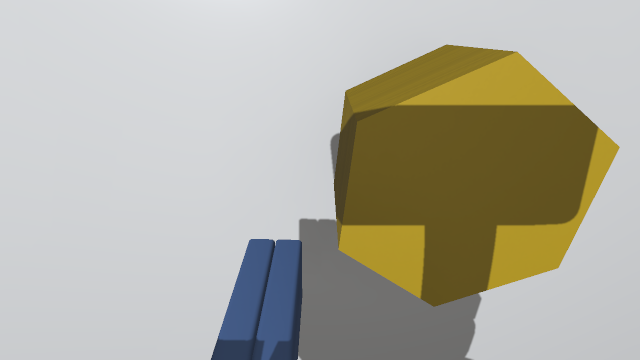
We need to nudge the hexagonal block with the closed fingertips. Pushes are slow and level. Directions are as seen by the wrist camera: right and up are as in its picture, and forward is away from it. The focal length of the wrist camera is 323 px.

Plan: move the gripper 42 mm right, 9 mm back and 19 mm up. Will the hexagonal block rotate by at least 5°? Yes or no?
No
